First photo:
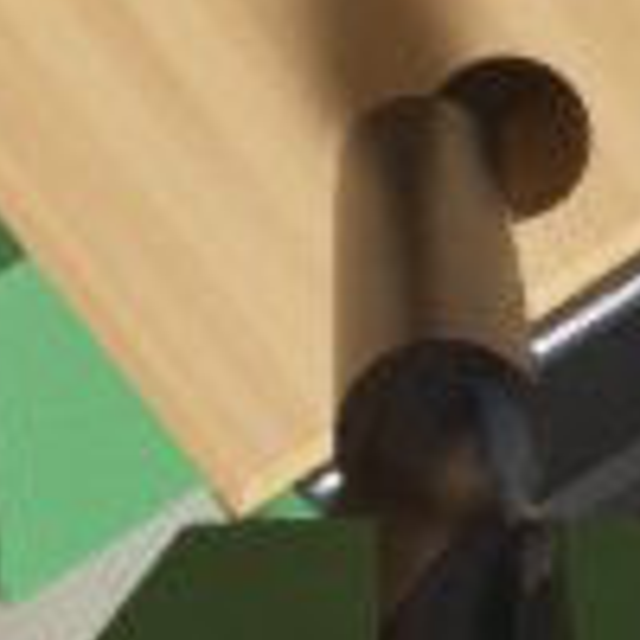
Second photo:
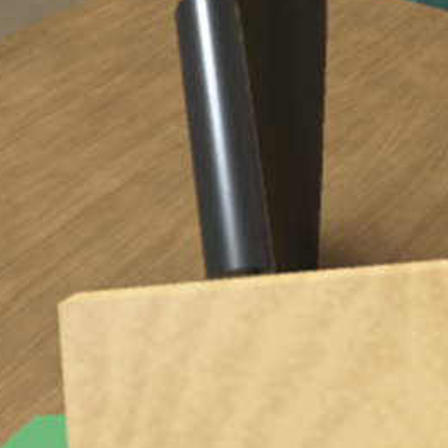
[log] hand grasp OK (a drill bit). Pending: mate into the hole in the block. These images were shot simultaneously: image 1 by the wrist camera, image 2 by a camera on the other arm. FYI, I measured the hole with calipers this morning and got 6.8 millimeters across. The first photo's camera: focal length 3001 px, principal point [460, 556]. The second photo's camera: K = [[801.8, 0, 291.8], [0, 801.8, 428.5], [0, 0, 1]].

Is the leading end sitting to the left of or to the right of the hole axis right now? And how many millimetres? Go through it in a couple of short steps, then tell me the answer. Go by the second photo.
Leading end at [242, 289], hole at [281, 301]
Gap along the axis ≈ 2.1 mm
Pushed straight in, it lands at [245, 310]
Its miss has a component of 37.6 px left
Scale that way ≈ 11.14 px/mm
Offset = 37.6 / 11.14 = 3.4 mm
Final answer: 3.4 mm left
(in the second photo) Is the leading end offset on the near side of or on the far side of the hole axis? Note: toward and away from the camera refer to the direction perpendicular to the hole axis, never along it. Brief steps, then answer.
The second photo: leading end at [242, 289], hole at [281, 301]
The first photo: leading end at [418, 173], hole at [505, 140]
Let g be the gap along the axis, d the offset away from the second photo's camera, and s the offset to the right in the second photo
s ≈ -3.4 mm
In the second photo it looks 1.6 mm out along the axis: 0.93 g - 0.37 d - 0.01 s = 1.6
In the first photo it looks 0.6 mm out along the axis: 0.26 g - 0.92 d - 0.3 s = 0.6
Solving: g = 2.1 mm, d = 1.1 mm
Final answer: Far side
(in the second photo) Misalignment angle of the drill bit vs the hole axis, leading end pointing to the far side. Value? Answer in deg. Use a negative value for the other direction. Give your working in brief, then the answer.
Leading end at [242, 289]
30 mm back along its center line: [206, 9]
If it were straight, that would be at [206, 9]
The difference has a component of 0.0 px to the far side
At about 7.48 px/mm, that's 0.0 / 7.48 = 0.0 mm
Its tail end leans asin(0.0 / 30) = 0° that way
Final answer: 0
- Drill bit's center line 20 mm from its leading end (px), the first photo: [432, 339]
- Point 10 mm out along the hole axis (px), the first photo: [520, 212]
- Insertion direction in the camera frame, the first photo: [-0.04, -0.39, 0.92]
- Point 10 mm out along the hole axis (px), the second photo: [267, 200]
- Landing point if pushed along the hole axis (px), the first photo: [416, 158]
